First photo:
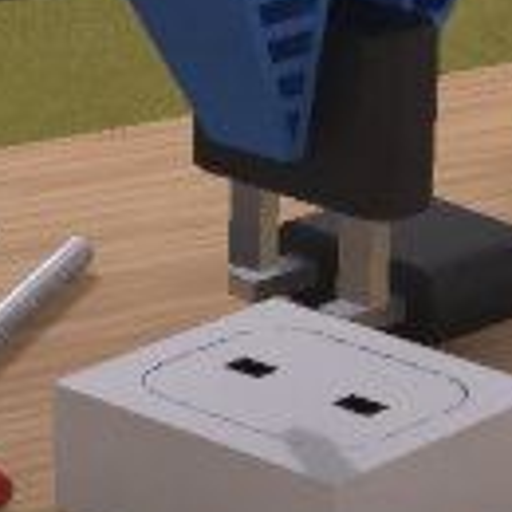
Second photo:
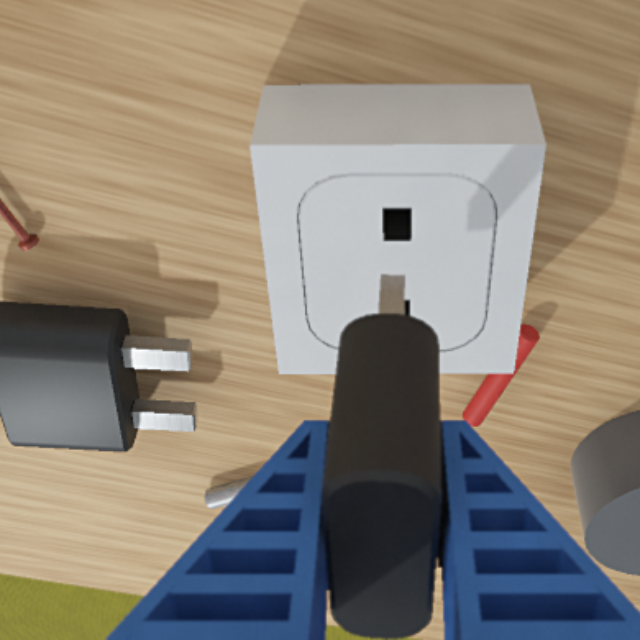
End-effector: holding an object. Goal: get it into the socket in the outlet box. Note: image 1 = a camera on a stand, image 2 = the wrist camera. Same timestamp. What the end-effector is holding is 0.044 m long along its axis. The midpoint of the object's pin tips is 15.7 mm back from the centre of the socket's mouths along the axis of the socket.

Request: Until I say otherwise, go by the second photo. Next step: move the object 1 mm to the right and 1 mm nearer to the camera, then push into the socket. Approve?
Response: Not yet. Tilt the object's tail end 2° to the right, pivoting on its tip. Then make that move, and guide it straight in.
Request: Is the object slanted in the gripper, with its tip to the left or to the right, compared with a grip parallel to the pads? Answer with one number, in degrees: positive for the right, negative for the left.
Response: 2
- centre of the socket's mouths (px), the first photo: [304, 386]
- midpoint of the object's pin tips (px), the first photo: [306, 285]
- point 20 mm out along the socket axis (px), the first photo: [306, 260]
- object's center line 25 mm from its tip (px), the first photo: [312, 123]
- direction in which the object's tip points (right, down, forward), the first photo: [-0.04, 0.97, 0.25]
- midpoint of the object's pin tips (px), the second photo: [392, 333]
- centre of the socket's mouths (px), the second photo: [396, 271]
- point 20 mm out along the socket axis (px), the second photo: [398, 349]
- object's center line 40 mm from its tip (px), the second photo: [382, 543]
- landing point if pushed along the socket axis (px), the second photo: [392, 273]
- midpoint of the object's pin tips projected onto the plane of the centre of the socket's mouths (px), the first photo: [305, 383]
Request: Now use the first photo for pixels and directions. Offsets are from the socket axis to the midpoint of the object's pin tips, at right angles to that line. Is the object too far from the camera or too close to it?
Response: Too far from the camera, by 1 mm.
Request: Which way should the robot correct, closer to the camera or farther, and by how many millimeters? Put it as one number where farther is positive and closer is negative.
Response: -1 mm
